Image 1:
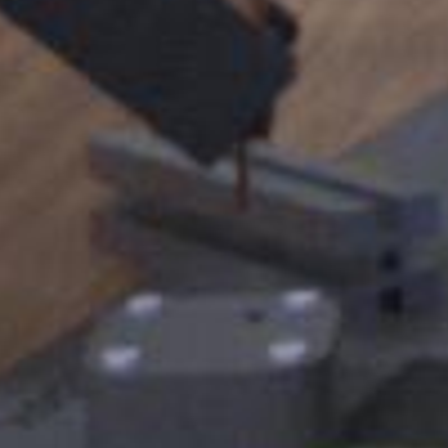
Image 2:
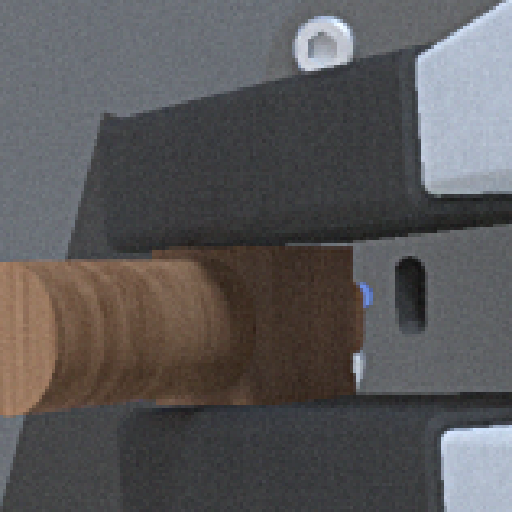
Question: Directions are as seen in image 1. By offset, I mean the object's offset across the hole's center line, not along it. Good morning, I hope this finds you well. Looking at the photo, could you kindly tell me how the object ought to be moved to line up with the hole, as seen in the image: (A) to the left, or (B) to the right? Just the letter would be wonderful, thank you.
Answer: B
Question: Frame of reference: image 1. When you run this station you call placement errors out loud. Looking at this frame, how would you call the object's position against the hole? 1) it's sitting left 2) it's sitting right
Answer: 1
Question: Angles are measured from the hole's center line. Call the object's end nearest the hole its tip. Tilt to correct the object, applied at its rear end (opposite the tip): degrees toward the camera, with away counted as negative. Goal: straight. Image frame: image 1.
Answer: -4.4°
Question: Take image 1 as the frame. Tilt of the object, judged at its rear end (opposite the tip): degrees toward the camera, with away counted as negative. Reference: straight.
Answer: 4.4°
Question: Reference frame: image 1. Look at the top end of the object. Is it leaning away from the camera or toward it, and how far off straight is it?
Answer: Toward the camera, 4.4 degrees
